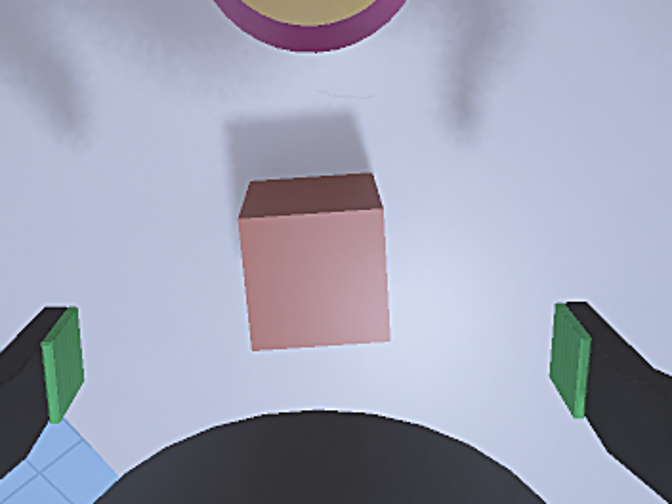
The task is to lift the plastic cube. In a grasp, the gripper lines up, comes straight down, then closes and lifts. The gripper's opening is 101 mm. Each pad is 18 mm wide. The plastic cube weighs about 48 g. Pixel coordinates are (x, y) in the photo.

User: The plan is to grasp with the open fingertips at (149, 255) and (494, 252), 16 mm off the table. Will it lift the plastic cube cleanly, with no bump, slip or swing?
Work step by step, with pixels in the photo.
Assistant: Way in: clear.
The fingers overlap it by 22 mm from their tips.
Width at the pads: 38 mm
Once gripped, the pads press on it head-on.
Weight: about 48 g
Center of mass: (315, 256), 1 mm horizontally from the middle of where it's gripped
The pads can hold that.
Answer: Yes.
